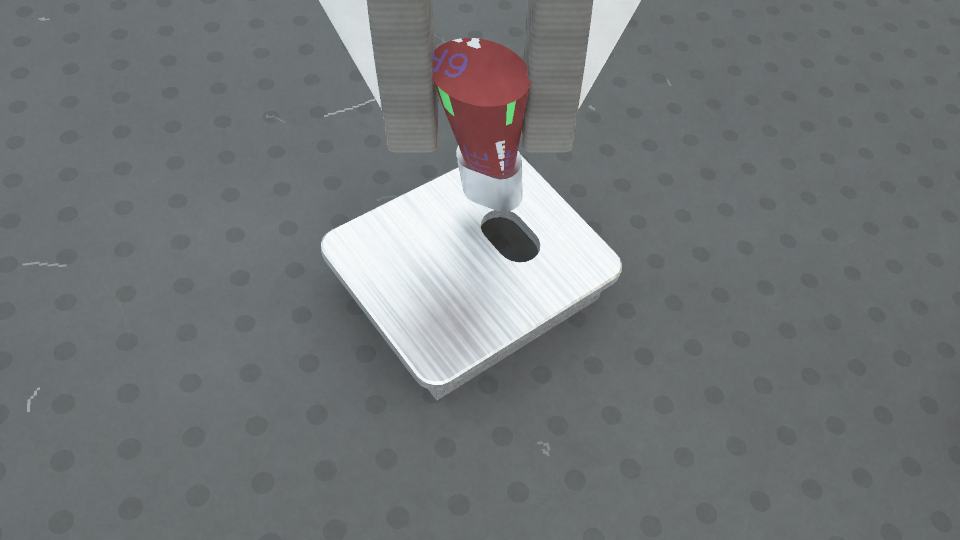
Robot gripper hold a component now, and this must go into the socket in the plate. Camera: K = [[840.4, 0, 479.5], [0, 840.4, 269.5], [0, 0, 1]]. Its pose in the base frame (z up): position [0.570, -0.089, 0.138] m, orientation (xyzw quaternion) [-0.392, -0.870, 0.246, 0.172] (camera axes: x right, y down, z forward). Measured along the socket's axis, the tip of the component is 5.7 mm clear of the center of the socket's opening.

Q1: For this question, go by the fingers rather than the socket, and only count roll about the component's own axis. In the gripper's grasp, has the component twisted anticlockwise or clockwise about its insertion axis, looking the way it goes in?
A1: Clockwise
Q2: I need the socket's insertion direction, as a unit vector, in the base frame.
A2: [0.00, 0.00, -1.00]
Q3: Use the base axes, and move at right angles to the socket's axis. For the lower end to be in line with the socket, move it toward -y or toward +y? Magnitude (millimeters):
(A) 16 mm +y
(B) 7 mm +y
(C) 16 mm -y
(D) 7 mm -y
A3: B
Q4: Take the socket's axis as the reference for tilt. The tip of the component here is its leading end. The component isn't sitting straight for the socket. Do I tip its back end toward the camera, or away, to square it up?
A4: Away
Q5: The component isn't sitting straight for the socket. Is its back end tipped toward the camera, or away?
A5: Toward
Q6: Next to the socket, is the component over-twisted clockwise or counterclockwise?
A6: counterclockwise
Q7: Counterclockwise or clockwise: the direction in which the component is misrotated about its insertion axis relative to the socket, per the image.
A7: counterclockwise
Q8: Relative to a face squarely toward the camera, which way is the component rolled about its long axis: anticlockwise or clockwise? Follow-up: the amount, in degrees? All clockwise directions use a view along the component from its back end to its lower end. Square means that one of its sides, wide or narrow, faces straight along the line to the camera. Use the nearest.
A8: clockwise, 29°
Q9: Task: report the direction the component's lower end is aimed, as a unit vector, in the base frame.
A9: [-0.29, -0.02, -0.96]
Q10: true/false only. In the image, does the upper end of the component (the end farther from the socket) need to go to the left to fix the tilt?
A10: false
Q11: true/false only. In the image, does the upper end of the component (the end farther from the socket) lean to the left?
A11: true
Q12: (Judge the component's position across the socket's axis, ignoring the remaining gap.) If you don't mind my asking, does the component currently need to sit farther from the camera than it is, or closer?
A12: closer
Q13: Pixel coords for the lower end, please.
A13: [492, 192]
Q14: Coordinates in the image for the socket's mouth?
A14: [510, 235]
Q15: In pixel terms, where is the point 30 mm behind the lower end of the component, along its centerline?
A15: [483, 106]
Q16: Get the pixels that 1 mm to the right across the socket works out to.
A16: 5.2
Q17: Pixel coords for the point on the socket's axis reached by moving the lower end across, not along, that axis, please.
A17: [514, 216]
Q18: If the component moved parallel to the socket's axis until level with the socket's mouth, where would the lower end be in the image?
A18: [489, 210]
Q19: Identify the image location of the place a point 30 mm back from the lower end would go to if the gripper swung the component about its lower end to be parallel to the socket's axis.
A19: [515, 71]
